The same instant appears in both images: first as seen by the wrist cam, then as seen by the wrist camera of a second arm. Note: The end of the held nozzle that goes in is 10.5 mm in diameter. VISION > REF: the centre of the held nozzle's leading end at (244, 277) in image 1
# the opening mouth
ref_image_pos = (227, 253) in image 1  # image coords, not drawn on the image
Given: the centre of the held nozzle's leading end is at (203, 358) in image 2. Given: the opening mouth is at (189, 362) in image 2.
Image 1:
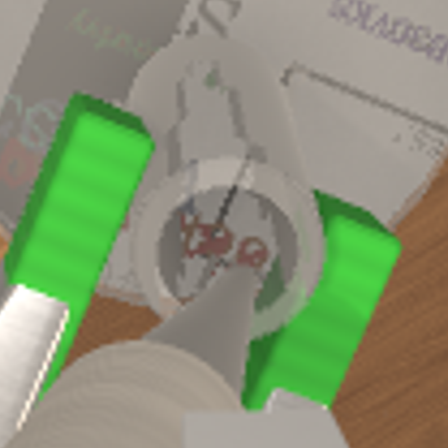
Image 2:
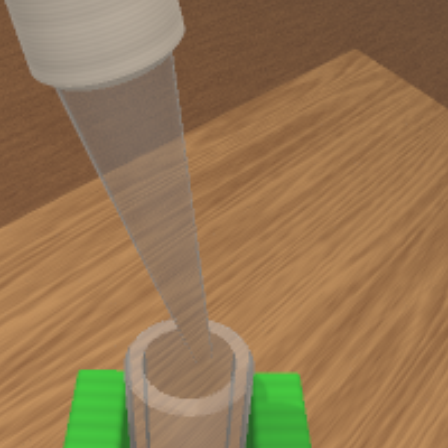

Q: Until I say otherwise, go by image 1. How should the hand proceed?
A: Swing the held nozzle's back end 11 deg right and 7 deg away from the camera, pivoting on its tip. Shift the held nozzle 1.0 mm left and 1.5 mm toward the camera. Then push it straight in.
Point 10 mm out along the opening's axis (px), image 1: (234, 299)
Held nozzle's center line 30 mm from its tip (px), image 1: (172, 398)
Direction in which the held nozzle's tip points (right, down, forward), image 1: [0.19, -0.29, 0.94]
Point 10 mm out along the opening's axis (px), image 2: (190, 300)
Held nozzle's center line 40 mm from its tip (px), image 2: (104, 38)
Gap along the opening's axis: 1.6 mm
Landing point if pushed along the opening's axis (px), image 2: (203, 367)
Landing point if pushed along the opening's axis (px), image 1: (243, 270)

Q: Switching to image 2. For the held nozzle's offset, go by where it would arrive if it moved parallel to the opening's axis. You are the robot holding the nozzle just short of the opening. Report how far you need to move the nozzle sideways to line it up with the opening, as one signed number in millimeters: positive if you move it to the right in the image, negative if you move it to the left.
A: -1.7 mm
